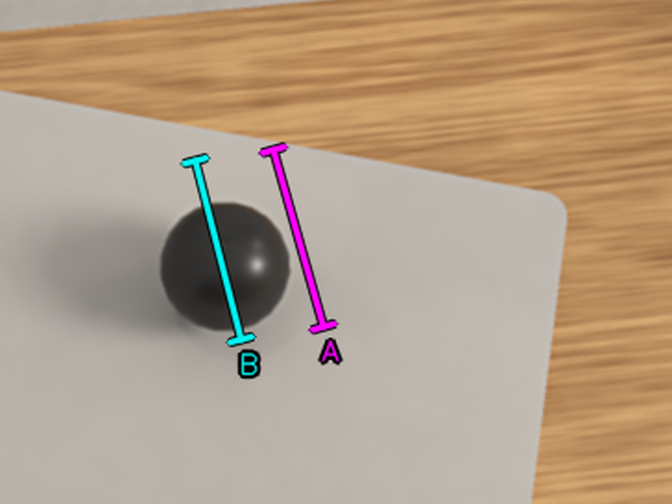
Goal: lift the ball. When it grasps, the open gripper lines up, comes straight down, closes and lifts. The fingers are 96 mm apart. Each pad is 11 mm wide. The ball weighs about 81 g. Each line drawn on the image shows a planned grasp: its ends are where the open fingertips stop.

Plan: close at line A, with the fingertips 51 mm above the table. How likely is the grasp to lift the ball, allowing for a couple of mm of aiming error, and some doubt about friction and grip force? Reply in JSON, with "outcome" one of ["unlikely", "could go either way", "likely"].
{"outcome": "unlikely"}
